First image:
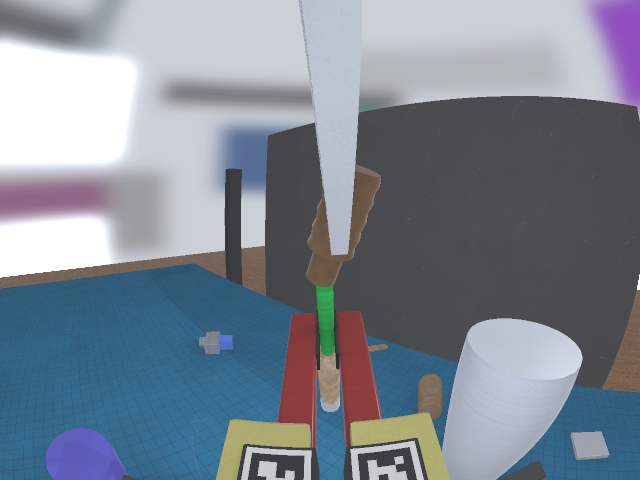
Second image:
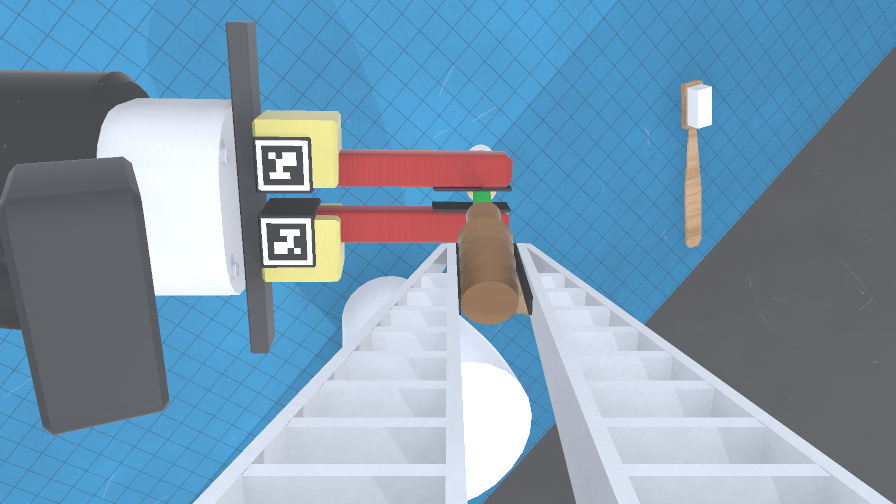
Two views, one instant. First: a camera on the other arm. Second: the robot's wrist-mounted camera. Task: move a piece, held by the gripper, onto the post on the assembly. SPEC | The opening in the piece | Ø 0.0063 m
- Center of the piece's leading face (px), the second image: (483, 215)
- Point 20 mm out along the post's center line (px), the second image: (483, 236)
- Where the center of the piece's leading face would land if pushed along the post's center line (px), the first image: (320, 287)
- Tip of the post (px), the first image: (324, 287)
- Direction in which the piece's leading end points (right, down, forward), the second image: [0.00, -0.61, 0.80]
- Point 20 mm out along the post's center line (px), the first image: (321, 235)
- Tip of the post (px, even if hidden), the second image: (482, 216)
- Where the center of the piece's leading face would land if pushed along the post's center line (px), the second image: (483, 211)
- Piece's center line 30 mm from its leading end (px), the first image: (348, 194)
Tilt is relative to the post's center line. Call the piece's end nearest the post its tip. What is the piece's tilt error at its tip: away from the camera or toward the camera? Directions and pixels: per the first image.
The tip is off by 2° toward the camera.
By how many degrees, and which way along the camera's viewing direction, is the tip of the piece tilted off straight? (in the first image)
2° toward the camera
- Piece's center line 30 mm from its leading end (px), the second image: (488, 282)
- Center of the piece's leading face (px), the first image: (320, 278)
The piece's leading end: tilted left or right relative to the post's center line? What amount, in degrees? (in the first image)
Left, 19°
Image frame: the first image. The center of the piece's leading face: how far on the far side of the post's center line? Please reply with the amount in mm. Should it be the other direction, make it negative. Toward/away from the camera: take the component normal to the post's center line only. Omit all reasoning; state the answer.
+0.2
